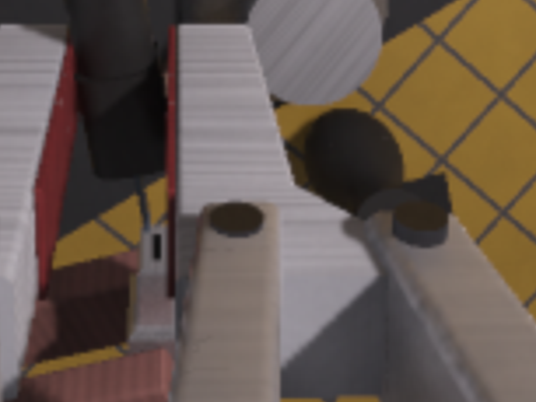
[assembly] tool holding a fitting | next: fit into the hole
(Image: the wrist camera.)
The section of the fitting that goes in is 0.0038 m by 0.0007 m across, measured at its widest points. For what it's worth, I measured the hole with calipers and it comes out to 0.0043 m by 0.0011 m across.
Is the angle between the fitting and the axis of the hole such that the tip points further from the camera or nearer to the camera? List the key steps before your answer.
If it were straight, the fitting would be seen about 41° from end-on
It's seen about 57° from end-on
Its back end leans 57 - 41 = 16° further from the camera, so its tip points nearer to the camera
=> nearer
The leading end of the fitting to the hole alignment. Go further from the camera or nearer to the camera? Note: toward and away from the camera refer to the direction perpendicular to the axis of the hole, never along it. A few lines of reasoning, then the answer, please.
Tip at [147, 224], hole at [156, 247]
Gap along the axis ≈ 7.2 mm
Pushed straight in, it lands at [147, 262]
Its miss has a component of 15.0 px nearer to the camera
Scale that way ≈ 6.23 px/mm
Offset = 15.0 / 6.23 = 2.4 mm
=> further
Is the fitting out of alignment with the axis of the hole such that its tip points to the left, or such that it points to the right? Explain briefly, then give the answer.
Tip at [147, 224]
20 mm back along its center line: [120, 81]
If it were straight, that would be at [146, 106]
The difference has a component of 26.5 px to the left
At about 8.52 px/mm, that's 26.5 / 8.52 = 3.1 mm
Its back end leans asin(3.1 / 20) = 9° that way, so its tip points to the right
=> right
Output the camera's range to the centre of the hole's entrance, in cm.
15.5 cm
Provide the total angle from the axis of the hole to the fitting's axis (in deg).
18 degrees
